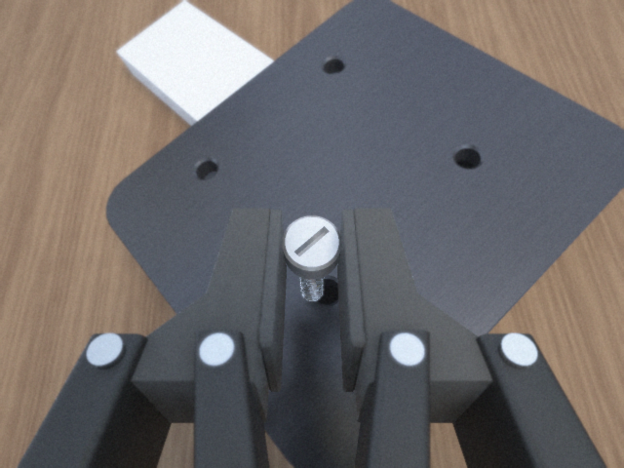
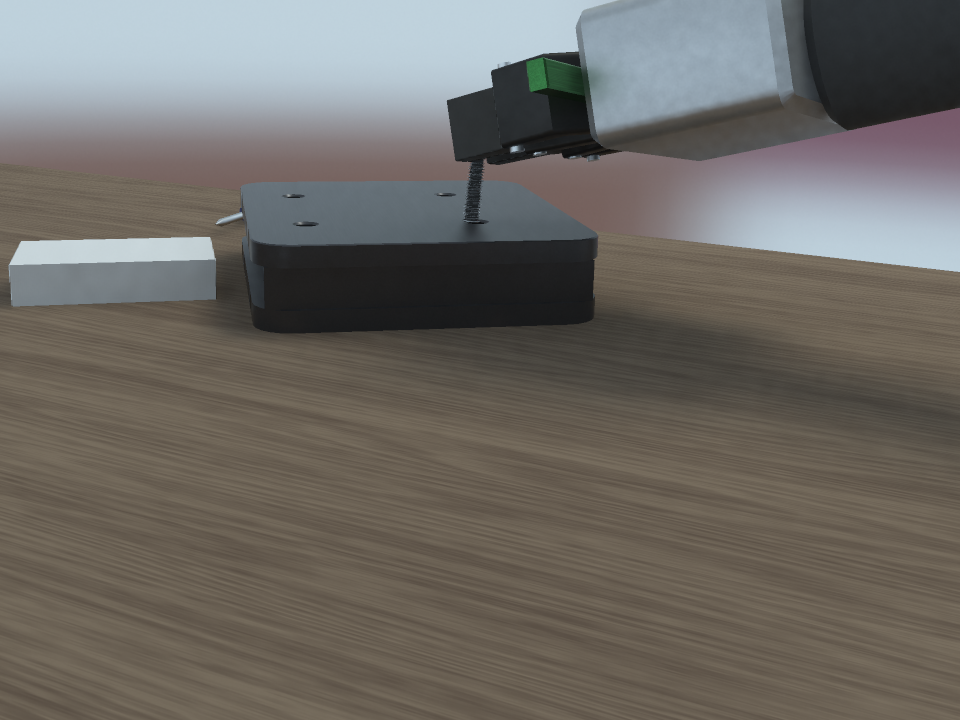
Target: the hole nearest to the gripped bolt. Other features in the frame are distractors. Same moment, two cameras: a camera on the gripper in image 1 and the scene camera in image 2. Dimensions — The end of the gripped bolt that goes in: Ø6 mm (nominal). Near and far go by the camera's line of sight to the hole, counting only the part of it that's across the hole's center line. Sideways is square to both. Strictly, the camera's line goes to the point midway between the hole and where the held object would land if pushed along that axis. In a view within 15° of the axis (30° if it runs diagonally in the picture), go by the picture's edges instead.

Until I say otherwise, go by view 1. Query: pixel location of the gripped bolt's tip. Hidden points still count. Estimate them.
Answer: [311, 291]
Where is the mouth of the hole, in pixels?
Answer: [326, 290]
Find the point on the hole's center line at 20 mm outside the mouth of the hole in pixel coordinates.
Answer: [316, 266]
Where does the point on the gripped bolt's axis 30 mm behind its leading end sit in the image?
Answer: [311, 251]
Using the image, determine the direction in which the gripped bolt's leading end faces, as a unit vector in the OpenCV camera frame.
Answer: [0.00, 0.40, 0.92]
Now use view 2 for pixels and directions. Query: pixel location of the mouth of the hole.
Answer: [476, 221]
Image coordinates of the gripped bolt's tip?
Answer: [470, 221]
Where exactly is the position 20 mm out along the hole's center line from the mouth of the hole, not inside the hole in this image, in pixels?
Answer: [477, 162]
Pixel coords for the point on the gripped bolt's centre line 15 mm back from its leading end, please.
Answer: [475, 177]
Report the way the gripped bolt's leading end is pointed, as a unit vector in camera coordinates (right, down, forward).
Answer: [-0.11, 0.98, 0.17]
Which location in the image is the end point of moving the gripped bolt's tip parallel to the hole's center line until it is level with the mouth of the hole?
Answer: [470, 223]
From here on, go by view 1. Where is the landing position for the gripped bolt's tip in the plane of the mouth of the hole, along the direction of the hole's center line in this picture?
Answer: [312, 291]
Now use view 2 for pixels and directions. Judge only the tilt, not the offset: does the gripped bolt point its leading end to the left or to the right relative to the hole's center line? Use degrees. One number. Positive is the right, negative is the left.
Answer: -5
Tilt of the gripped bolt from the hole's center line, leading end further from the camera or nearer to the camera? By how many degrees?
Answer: nearer, 7°
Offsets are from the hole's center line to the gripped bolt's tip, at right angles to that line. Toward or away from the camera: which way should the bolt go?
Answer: Away from the camera
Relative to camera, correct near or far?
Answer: Far
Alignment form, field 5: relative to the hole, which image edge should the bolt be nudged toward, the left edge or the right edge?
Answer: Right edge
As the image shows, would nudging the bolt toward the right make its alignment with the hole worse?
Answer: No
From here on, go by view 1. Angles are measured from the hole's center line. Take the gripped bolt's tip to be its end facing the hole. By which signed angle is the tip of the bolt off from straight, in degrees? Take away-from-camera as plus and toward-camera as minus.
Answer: +4°
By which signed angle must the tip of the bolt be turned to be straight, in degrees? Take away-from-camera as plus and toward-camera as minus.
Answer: -4°
